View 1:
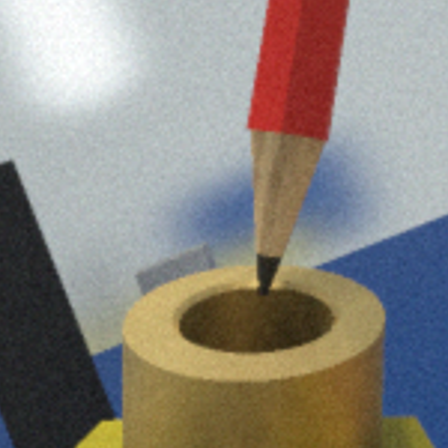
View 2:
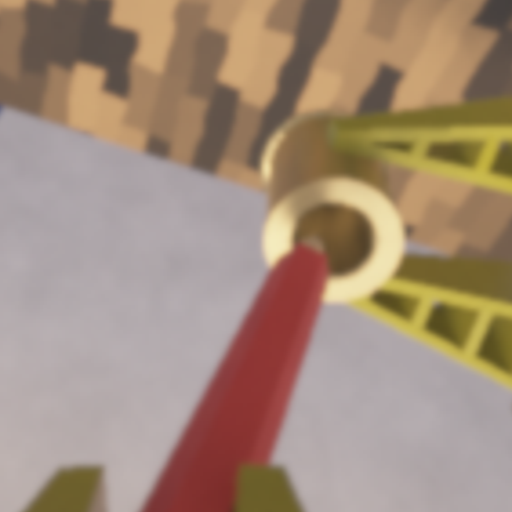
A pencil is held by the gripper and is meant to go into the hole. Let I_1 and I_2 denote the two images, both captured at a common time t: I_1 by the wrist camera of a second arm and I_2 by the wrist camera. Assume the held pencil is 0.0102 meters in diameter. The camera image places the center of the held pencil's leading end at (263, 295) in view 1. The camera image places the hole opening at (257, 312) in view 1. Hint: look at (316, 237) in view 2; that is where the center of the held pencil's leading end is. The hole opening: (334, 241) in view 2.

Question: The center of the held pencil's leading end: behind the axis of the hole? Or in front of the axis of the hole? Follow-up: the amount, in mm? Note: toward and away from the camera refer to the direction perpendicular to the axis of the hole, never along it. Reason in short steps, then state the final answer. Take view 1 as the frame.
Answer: View 1: leading end at (263, 295), hole at (257, 312)
View 2: leading end at (316, 237), hole at (334, 241)
Let g be the gap along the axis, d the offset away from view 1's camera, and s the offset to the right in view 1
s ≈ 0.5 mm
In view 1 it looks 1.7 mm out along the axis: 0.91 g + 0.41 d = 1.7
In view 2 it looks -3.3 mm across the axis (right is positive): -0.96 d + 0.29 s = -3.3
Solving: g = 0.3 mm, d = 3.6 mm
Answer: 3.6 mm behind
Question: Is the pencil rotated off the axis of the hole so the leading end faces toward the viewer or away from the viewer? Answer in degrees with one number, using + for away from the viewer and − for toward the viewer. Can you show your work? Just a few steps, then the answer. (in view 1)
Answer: If it were straight, the pencil would be seen about 67° from end-on
It's seen about 79° from end-on
Its rear end leans 79 - 67 = 12° away from the viewer, so its leading end points toward the viewer
Answer: -12
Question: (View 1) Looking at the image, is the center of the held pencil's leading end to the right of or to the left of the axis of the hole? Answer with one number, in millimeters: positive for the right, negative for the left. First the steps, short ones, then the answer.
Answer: Leading end at (263, 295), hole at (257, 312)
Gap along the axis ≈ 0.3 mm
Pushed straight in, it lands at (262, 297)
Its miss has a component of 5.0 px to the right
Scale that way ≈ 9.3 px/mm
Offset = 5.0 / 9.3 = 0.5 mm
Answer: 0.5
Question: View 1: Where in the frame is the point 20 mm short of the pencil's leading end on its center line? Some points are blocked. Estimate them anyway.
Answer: (291, 117)
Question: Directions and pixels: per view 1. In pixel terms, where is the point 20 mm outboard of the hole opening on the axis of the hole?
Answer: (260, 125)
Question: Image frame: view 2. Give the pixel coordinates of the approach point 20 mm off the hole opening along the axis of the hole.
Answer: (341, 300)
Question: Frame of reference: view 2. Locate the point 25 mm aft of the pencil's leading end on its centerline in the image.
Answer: (295, 285)
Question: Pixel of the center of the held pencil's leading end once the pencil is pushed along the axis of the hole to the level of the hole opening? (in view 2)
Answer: (316, 236)
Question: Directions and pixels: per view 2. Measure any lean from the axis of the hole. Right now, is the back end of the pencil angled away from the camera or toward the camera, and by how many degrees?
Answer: Toward the camera, 12 degrees
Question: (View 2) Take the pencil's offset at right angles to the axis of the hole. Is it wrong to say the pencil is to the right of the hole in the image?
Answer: Yes
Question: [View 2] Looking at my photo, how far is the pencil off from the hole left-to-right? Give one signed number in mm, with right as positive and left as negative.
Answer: -3.3 mm
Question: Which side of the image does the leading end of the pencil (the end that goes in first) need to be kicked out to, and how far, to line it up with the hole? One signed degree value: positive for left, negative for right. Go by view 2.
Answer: 9°
